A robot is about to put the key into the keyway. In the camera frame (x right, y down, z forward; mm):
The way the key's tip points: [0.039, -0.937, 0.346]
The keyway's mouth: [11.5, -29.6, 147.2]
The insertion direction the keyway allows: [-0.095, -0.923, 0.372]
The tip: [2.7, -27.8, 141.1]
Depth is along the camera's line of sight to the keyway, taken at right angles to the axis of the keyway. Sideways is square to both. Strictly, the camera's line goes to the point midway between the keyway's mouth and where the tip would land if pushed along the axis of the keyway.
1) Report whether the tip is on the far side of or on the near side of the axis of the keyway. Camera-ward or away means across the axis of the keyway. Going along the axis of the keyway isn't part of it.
Near side
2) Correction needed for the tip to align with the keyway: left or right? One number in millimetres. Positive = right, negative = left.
8.5
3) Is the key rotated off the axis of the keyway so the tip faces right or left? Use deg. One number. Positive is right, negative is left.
7.9
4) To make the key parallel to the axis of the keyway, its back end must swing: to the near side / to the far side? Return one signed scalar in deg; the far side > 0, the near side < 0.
-0.7
